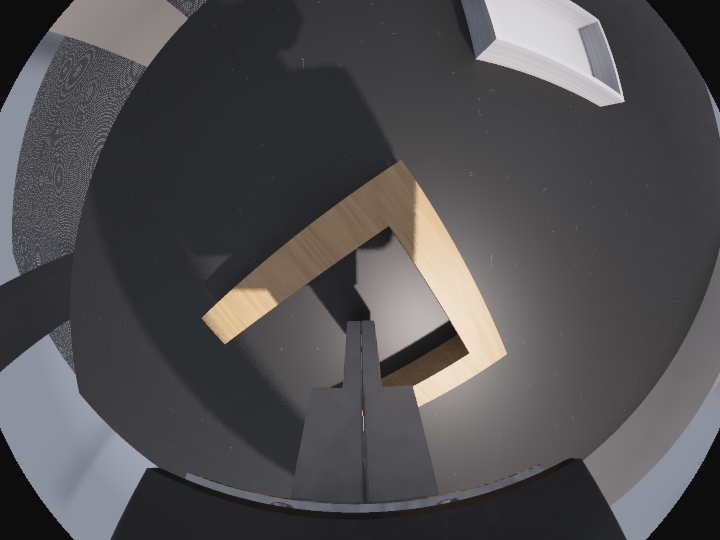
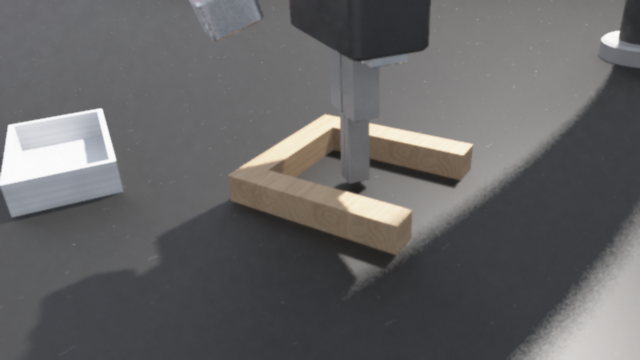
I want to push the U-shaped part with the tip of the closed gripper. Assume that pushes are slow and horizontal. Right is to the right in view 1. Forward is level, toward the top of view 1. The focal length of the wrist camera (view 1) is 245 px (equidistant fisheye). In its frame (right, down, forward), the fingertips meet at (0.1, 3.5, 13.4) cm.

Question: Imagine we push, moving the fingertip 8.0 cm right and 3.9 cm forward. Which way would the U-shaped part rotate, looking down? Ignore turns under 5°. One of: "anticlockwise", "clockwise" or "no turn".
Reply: no turn

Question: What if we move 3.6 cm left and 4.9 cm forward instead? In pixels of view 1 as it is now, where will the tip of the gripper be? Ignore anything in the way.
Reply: (288, 246)

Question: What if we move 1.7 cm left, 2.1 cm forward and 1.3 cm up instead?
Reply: (326, 310)

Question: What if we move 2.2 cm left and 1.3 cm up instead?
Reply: (318, 345)

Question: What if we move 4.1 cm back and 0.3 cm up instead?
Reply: (361, 387)

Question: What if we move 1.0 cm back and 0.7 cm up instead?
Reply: (361, 353)
